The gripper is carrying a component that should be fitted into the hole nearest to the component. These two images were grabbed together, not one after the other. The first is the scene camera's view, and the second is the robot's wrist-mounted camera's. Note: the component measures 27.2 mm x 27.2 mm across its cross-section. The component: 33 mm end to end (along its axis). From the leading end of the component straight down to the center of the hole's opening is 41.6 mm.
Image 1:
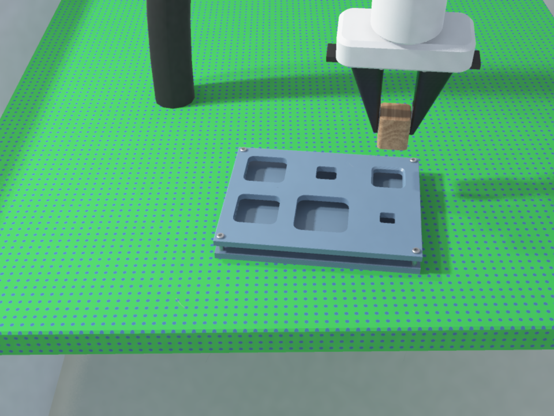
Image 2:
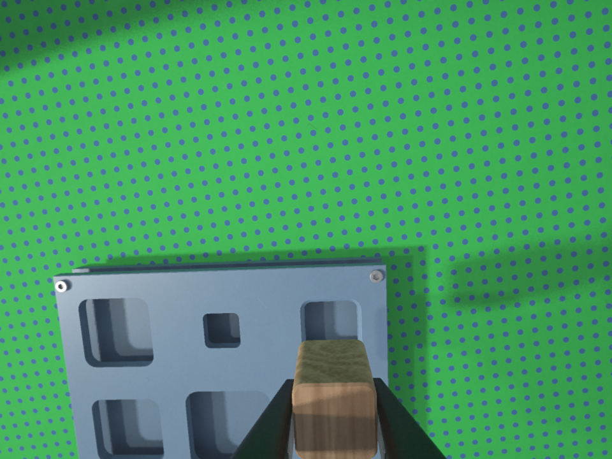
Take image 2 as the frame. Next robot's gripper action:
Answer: It's lined up and straight, so push it straight in.

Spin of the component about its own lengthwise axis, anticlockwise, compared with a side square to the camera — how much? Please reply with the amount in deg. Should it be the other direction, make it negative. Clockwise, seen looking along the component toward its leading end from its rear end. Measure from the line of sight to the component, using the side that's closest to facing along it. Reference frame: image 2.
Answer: 0
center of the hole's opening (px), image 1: (388, 176)
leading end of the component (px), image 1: (392, 141)
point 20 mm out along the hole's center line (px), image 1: (390, 160)
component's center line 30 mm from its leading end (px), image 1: (395, 114)
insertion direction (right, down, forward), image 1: [0.01, 0.76, 0.65]
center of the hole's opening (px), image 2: (331, 328)
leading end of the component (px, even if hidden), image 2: (332, 370)
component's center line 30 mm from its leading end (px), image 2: (334, 417)
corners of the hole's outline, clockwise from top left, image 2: (303, 303), (357, 301), (358, 353), (305, 354)
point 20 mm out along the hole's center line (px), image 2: (331, 345)
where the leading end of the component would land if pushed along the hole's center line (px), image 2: (331, 329)
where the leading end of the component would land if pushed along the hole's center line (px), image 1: (388, 177)
